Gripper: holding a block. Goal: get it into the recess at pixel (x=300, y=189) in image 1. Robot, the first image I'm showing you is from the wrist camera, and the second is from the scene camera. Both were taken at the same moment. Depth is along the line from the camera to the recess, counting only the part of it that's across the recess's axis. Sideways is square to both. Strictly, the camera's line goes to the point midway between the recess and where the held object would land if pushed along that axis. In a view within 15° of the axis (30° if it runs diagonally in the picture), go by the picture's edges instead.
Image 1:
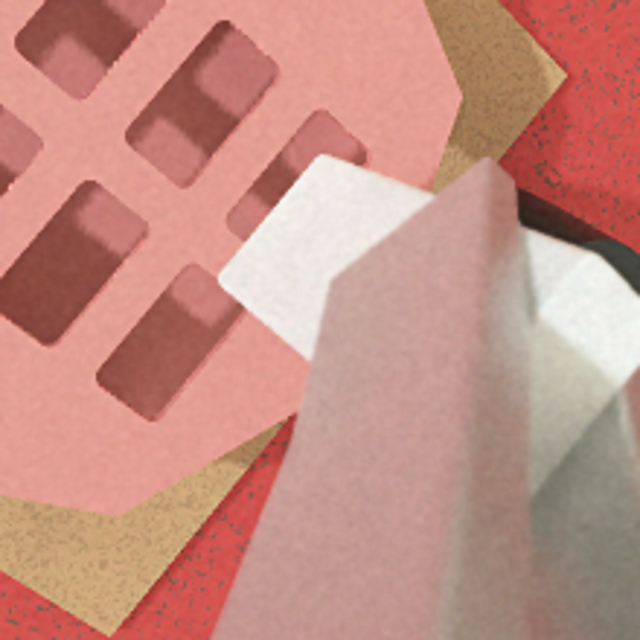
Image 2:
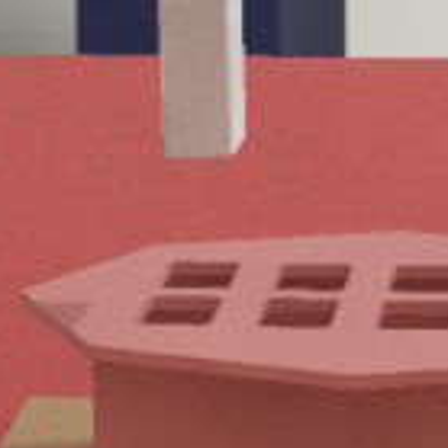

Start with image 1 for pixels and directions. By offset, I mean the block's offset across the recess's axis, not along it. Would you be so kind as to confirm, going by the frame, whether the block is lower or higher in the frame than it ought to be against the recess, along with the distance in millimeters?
Lower, 7 mm
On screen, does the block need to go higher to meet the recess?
Yes
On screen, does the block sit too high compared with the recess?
No
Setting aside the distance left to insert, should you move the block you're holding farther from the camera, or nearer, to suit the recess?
Farther
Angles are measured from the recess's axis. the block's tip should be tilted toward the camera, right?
no
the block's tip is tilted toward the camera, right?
yes
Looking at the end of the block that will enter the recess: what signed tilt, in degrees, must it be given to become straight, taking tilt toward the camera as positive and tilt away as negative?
-2.5°
